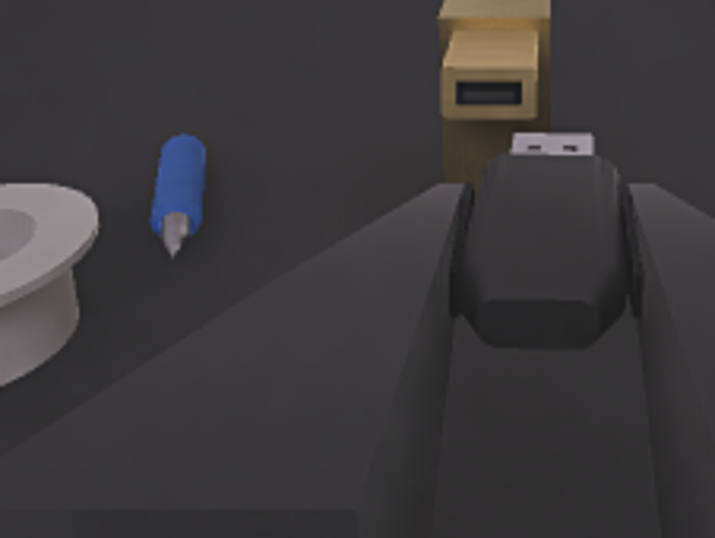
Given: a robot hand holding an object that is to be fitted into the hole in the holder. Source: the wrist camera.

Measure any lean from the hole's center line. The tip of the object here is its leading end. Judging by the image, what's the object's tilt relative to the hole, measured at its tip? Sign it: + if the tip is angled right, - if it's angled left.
3°

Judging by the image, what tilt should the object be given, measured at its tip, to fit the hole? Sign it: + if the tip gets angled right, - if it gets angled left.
-3°

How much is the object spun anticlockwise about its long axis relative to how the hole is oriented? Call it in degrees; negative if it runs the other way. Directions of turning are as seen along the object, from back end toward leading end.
0

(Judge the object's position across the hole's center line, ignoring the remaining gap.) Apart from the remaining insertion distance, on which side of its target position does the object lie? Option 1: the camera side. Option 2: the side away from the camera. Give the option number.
1

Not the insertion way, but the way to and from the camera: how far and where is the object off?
4 mm too close to the camera

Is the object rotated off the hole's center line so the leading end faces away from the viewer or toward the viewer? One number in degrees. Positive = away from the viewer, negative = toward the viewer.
3
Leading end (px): (553, 146)
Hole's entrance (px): (488, 92)
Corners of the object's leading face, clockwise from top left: (514, 132), (592, 133), (592, 161), (514, 159)
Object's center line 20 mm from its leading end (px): (548, 208)
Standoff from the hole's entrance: 30 mm
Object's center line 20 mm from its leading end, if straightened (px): (554, 215)
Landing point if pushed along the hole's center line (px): (552, 74)
